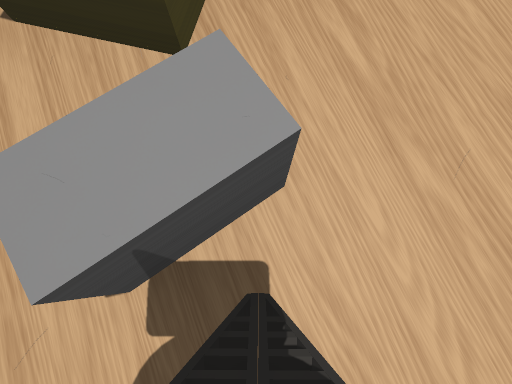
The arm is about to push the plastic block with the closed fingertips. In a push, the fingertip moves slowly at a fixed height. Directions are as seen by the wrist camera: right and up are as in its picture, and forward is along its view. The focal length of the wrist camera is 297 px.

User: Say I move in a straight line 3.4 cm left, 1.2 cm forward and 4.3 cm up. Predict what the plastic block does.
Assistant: It slides along with almost no turn.

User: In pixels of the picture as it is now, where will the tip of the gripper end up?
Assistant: [187, 203]

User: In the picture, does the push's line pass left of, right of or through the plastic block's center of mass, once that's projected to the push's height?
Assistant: Through it
